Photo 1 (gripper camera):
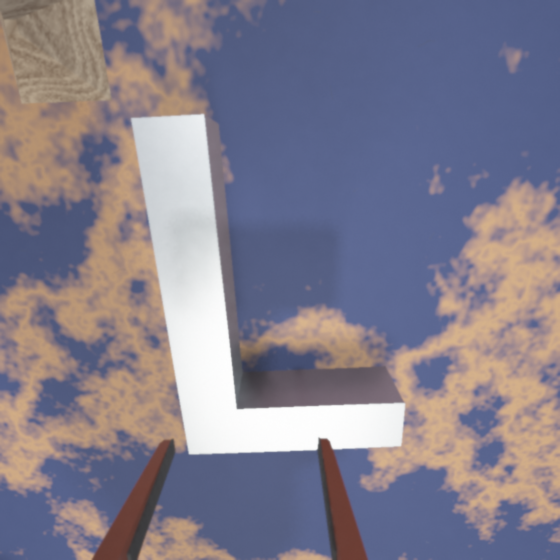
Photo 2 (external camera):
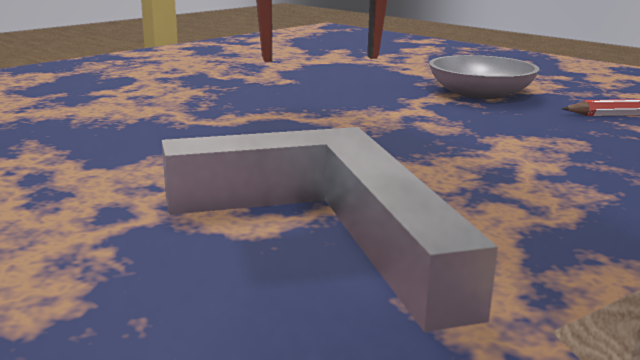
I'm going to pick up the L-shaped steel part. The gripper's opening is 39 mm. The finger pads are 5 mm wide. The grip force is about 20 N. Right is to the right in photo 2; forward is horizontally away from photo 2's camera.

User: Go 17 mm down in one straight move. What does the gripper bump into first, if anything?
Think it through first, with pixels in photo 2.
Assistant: Path of the gripper's tip: (321, 59) to (320, 102)
Height above the table: 70 mm to 53 mm
Nothing is in the way.
Answer: Nothing
